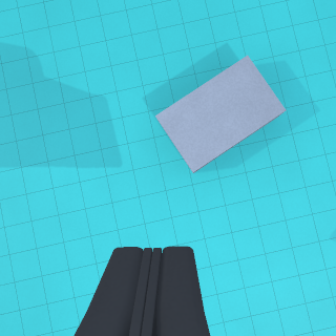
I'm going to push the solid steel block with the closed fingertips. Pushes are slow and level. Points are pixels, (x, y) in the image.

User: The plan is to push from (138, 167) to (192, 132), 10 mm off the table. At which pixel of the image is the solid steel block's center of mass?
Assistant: (219, 116)

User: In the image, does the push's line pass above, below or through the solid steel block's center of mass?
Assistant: Through it

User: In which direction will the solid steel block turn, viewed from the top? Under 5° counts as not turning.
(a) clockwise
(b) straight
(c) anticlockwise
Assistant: b
